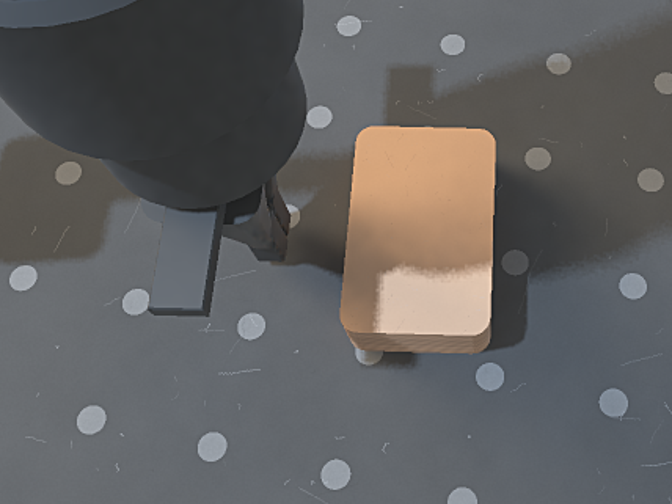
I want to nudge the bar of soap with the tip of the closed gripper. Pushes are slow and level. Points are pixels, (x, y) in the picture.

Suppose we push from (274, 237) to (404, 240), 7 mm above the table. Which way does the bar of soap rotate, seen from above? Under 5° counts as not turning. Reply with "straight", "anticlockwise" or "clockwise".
straight
